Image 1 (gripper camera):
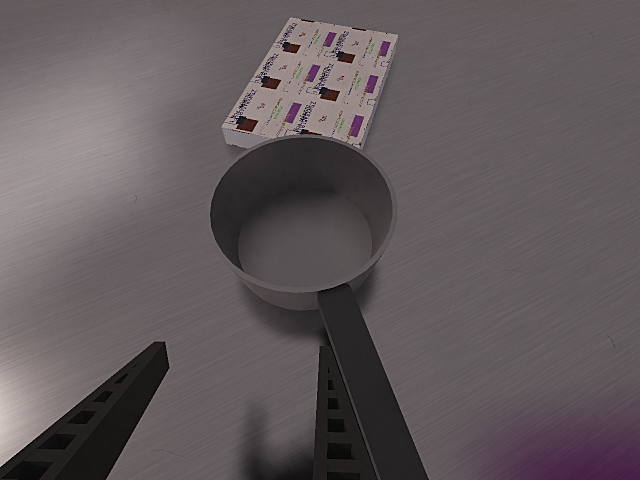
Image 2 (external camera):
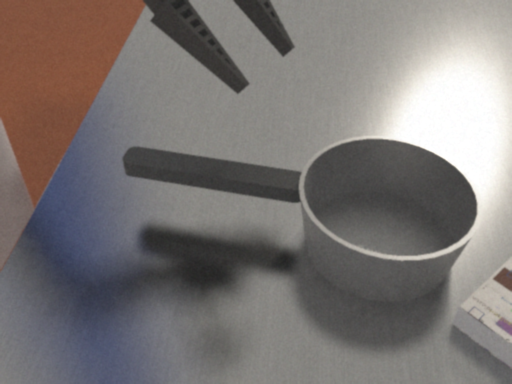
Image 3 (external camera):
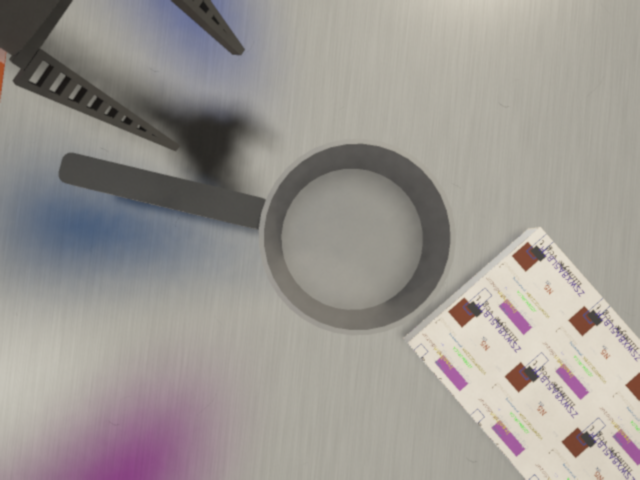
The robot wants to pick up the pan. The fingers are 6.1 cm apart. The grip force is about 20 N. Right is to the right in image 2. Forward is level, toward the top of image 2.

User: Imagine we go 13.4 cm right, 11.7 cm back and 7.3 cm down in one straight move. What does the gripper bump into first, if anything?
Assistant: The pan
